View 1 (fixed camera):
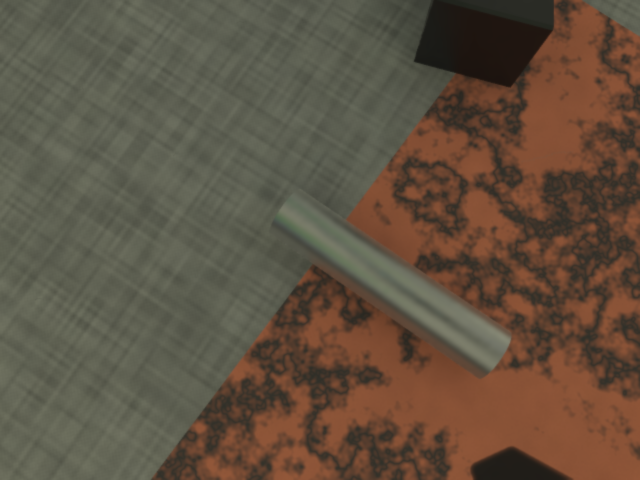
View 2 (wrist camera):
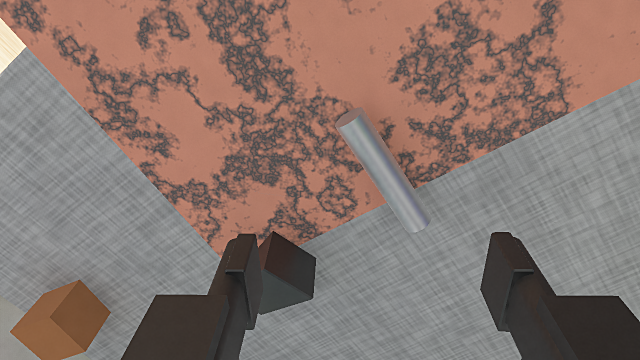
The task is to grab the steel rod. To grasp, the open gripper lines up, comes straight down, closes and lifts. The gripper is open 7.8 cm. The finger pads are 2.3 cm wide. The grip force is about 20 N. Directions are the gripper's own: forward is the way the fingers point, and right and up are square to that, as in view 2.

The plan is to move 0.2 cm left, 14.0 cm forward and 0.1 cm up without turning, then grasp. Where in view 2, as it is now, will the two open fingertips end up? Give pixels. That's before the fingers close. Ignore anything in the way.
[292, 121] and [412, 119]

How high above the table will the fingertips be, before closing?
2.5 cm

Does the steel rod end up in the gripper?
No
